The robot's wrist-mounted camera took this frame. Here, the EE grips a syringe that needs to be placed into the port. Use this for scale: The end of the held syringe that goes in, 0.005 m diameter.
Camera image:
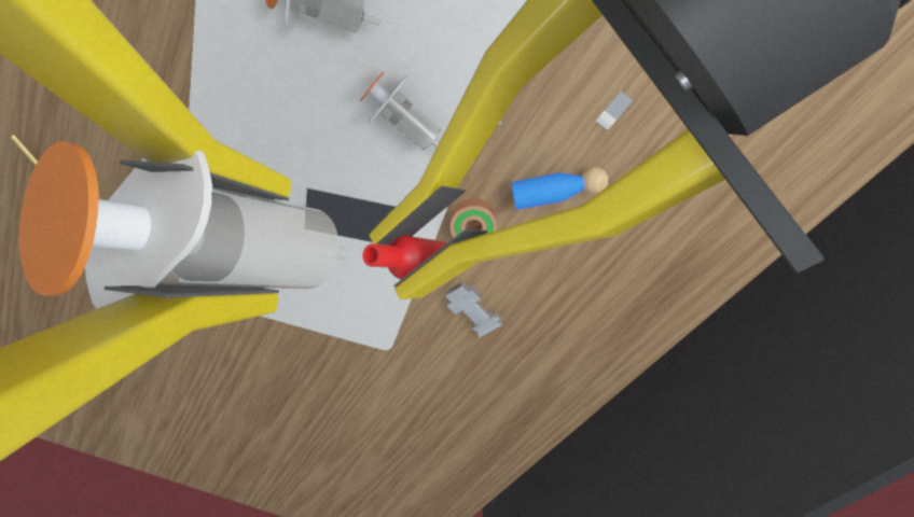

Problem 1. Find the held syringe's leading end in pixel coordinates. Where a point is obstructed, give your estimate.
[344, 253]
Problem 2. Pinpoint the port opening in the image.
[371, 255]
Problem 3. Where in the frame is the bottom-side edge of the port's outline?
[370, 263]
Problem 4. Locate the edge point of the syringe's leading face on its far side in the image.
[339, 252]
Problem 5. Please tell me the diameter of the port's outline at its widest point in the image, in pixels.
16 px
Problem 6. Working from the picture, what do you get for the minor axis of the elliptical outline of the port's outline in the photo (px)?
13 px
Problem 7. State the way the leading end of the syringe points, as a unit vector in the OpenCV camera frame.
[0.50, 0.07, 0.86]
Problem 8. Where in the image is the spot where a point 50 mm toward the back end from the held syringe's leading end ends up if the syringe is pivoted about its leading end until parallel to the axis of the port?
[196, 241]
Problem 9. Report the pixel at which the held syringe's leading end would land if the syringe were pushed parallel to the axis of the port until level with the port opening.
[367, 254]
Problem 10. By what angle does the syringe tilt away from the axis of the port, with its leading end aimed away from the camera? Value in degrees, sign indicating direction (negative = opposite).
-1
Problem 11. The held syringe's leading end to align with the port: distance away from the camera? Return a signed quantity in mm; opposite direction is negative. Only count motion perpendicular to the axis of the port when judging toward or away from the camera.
-1.8
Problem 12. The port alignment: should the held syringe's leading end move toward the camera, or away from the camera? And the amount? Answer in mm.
Toward, 1.8 mm
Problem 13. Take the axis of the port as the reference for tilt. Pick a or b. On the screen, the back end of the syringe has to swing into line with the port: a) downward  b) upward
a
